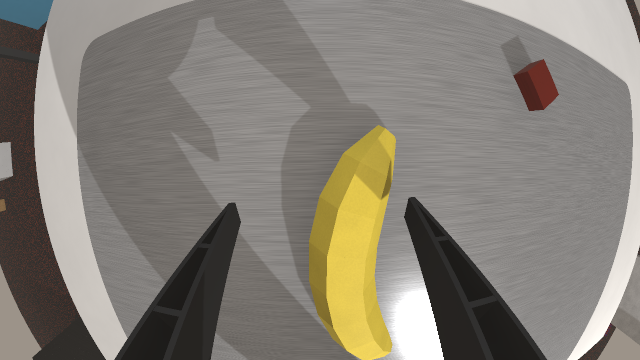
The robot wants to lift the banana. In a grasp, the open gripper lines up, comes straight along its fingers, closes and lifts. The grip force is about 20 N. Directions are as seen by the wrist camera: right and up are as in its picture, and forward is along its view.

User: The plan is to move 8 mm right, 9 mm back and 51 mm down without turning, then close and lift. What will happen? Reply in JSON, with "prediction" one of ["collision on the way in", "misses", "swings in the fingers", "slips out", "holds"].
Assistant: {"prediction": "misses"}

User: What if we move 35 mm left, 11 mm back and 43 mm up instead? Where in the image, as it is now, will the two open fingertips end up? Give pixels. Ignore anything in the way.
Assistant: [164, 120] and [330, 105]

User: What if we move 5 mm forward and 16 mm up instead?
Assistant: [241, 177] and [402, 172]

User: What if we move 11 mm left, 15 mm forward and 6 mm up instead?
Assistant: [228, 198] and [377, 193]
